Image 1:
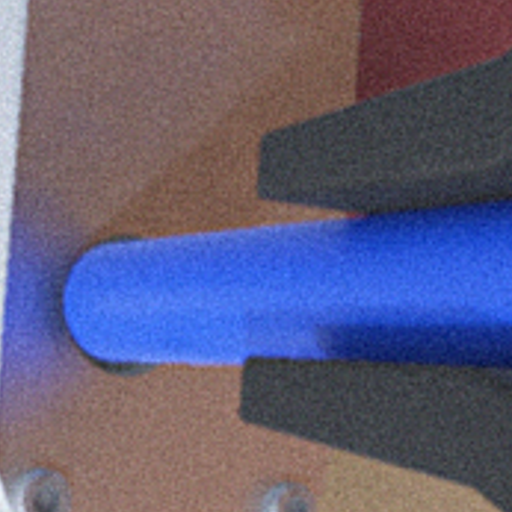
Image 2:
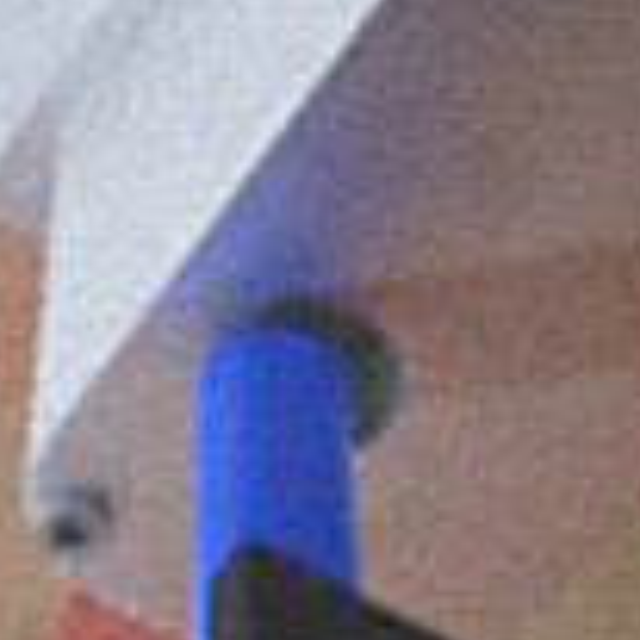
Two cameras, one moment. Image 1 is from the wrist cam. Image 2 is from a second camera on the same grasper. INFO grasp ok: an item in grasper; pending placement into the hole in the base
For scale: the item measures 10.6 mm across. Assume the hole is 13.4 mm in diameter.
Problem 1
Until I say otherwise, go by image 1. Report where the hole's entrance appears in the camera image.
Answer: (127, 305)
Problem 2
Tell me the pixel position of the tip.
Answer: (111, 302)
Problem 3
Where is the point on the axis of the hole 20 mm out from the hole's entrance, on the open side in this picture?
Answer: (262, 303)
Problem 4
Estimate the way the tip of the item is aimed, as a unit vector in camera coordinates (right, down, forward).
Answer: [-0.40, 0.02, 0.92]
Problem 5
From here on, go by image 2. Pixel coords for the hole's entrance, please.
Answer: (308, 385)
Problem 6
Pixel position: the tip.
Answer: (270, 387)
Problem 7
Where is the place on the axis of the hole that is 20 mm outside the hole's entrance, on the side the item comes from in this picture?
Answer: (315, 580)
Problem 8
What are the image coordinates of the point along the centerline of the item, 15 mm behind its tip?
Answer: (276, 530)
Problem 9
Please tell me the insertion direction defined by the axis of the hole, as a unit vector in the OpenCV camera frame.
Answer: [-0.01, -0.39, 0.92]
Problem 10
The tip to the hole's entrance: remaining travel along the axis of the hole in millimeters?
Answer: 2 mm
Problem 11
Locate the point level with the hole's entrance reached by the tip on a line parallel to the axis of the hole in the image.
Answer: (269, 366)
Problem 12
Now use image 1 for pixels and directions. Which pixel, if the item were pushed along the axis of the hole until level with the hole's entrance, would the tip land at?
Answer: (98, 302)
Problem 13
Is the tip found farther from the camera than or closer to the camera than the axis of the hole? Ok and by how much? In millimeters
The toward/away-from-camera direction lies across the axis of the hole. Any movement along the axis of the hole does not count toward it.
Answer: closer, 3 mm
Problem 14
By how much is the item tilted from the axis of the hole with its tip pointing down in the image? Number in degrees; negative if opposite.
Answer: +1
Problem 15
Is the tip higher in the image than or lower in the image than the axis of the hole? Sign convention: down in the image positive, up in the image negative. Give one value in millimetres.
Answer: 0
